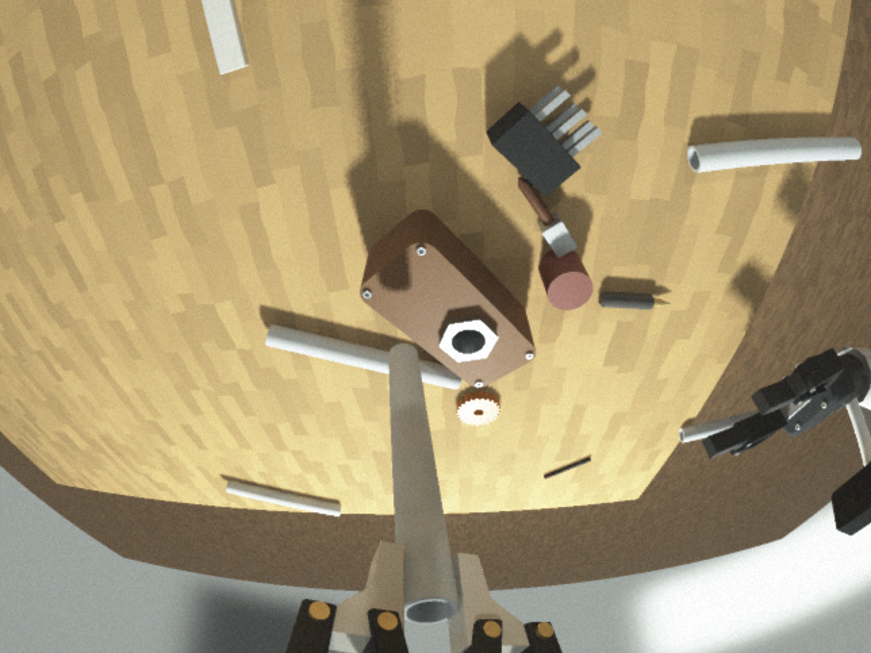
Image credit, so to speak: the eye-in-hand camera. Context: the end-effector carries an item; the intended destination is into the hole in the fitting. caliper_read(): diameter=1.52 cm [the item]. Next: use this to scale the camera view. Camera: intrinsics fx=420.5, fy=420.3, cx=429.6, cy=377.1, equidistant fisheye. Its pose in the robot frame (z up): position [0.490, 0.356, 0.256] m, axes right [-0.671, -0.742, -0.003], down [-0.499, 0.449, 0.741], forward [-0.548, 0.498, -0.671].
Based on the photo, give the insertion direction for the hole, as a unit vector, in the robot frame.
[0.00, 0.00, -1.00]

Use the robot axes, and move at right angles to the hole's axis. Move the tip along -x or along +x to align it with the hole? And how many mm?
27.6 mm -x

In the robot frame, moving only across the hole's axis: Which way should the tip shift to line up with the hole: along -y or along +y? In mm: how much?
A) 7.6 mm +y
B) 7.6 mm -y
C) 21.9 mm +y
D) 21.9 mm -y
D

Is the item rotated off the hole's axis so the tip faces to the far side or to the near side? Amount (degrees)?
17° to the far side

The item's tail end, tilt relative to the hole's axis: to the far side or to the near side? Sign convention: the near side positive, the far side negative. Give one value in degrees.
17

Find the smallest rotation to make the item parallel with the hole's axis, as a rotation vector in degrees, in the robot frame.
[-16, -9, 0]

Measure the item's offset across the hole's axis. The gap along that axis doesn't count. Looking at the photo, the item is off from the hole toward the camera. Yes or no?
Yes

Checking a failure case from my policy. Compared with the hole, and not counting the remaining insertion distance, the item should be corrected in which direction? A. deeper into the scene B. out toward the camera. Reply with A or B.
A

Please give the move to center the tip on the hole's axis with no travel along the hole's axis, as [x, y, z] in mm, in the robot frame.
[-27.6, -21.9, 0.0]

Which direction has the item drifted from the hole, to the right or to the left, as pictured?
It has drifted to the left.

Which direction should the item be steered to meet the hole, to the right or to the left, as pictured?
It should be steered to the right.

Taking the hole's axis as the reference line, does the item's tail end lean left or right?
right

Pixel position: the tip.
x=403, y=356

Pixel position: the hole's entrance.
x=468, y=342

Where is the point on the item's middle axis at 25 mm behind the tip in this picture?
x=405, y=381

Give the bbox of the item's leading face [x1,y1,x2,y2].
[388, 343, 417, 369]

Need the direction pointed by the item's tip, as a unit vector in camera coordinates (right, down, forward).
[-0.10, -0.50, 0.86]

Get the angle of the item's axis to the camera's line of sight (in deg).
27

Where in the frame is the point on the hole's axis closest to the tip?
x=470, y=364

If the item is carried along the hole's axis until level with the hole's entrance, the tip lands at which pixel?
x=404, y=333
